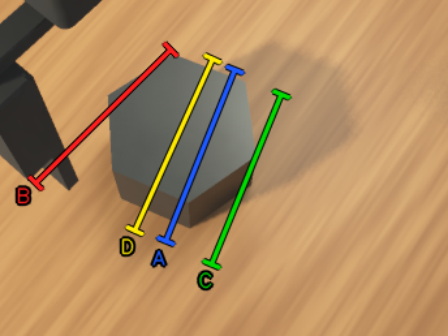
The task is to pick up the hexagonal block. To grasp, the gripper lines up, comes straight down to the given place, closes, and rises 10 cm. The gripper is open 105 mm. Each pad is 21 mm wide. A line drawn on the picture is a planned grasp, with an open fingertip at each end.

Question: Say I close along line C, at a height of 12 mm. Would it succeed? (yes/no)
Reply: no
